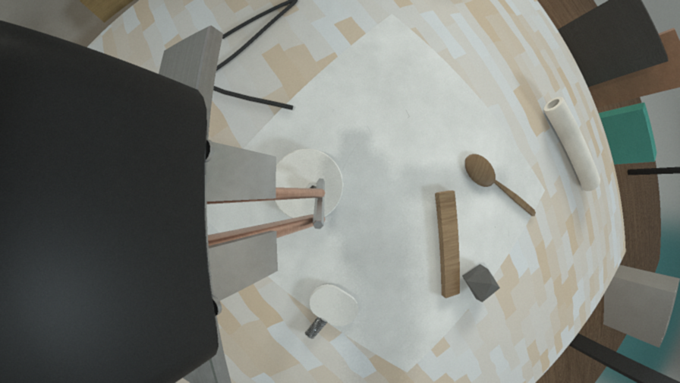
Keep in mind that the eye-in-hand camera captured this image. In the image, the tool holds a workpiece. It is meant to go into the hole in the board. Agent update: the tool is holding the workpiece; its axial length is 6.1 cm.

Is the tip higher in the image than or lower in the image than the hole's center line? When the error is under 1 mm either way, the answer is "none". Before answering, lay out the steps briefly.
Tip at x=321, y=181, hole at x=313, y=189
Gap along the axis ≈ 2.8 mm
Pushed straight in, it lands at x=320, y=181
Its miss has a component of 7.9 px up in the image
Scale that way ≈ 1.41 px/mm
Offset = 7.9 / 1.41 = 5.6 mm
=> Higher
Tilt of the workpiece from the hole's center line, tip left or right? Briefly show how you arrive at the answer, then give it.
Tip at x=321, y=181
50 mm back along its center line: x=318, y=214
If it were straight, that would be at x=325, y=178
The difference has a component of 6.6 px left
At about 1.95 px/mm, that's 6.6 / 1.95 = 3.4 mm
Its back end leans asin(3.4 / 50) = 4° that way, so its tip points right
=> Right
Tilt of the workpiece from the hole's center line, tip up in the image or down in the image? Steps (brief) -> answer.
Tip at x=321, y=181
50 mm back along its center line: x=318, y=214
If it were straight, that would be at x=325, y=178
The difference has a component of 36.4 px down in the image
At about 1.96 px/mm, that's 36.4 / 1.96 = 18.6 mm
Its back end leans asin(18.6 / 50) = 22° that way, so its tip points up in the image
=> Up
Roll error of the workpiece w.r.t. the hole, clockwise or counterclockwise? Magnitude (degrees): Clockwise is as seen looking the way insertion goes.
Hard to tell from this view: somewhere between 7° clockwise and 23° counterclockwise. A closer look or another angle would help.
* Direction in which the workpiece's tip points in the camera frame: [-0.05, -0.38, 0.92]
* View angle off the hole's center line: 1°
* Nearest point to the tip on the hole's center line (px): x=313, y=189
